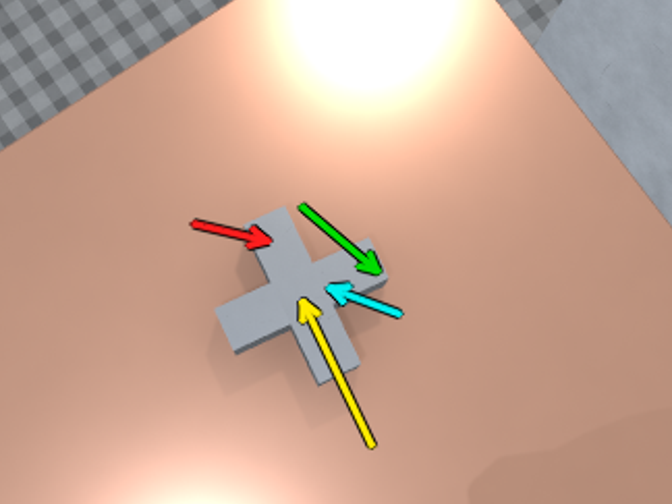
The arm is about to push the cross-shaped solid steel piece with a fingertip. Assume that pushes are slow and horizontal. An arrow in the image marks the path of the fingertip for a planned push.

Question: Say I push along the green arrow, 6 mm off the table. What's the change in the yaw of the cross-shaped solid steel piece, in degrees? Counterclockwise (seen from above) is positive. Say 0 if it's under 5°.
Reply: -25
